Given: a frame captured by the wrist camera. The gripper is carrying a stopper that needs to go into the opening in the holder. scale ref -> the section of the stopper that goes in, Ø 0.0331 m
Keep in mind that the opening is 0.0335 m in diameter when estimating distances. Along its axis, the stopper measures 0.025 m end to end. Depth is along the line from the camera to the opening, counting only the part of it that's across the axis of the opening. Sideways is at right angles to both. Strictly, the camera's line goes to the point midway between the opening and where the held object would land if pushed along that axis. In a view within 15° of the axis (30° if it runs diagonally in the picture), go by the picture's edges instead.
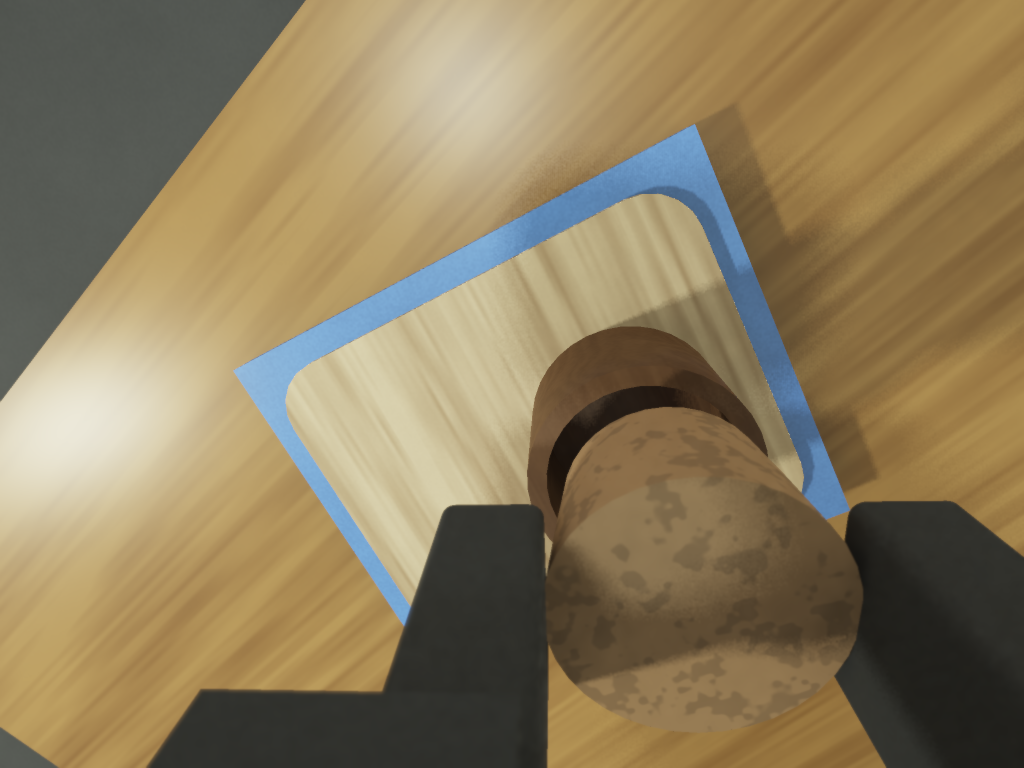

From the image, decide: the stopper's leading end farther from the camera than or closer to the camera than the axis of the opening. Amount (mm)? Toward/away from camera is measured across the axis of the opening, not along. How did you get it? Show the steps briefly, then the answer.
Leading end at (665, 501), opening at (646, 480)
Gap along the axis ≈ 10.9 mm
Pushed straight in, it lands at (654, 469)
Its miss has a component of 8.2 px closer to the camera
Scale that way ≈ 5.38 px/mm
Offset = 8.2 / 5.38 = 1.5 mm
Answer: closer, 1.5 mm
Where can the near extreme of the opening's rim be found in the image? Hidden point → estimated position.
(616, 391)
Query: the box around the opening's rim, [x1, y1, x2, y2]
[547, 386, 748, 565]
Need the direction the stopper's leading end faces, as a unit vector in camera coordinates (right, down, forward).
[0.09, -0.34, 0.94]
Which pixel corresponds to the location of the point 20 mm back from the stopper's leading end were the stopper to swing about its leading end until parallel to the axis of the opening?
(694, 584)
